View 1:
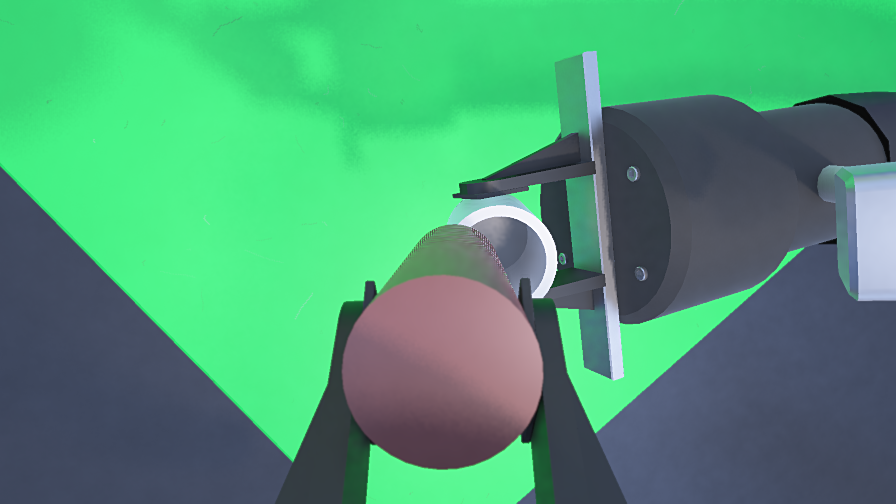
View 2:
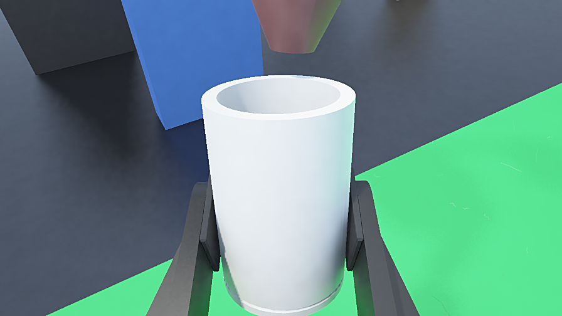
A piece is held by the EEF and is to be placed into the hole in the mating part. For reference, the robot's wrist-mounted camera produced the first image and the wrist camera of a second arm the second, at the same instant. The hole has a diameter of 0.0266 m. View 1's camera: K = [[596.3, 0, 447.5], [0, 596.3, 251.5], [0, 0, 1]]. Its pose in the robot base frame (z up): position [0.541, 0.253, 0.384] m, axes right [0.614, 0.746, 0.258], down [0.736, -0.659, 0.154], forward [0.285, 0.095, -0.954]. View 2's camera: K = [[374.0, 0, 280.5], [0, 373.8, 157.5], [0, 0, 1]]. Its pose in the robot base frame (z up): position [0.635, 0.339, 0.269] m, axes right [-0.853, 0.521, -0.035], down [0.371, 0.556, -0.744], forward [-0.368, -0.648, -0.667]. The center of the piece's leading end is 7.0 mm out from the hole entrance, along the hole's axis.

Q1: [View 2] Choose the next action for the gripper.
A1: Tilt the piece's back end 4° left, pivoting on its tip. Move the piece 3.3 mm left and 12.6 mm closer to the camera. Then slide it straight in.
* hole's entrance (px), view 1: [500, 262]
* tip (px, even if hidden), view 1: [454, 261]
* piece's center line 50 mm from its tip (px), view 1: [451, 295]
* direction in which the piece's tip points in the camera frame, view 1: [0.03, -0.11, 0.99]
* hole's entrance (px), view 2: [278, 93]
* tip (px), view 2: [292, 49]
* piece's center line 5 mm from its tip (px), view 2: [293, 27]
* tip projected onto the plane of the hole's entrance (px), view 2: [292, 78]
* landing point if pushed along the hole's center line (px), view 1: [454, 256]
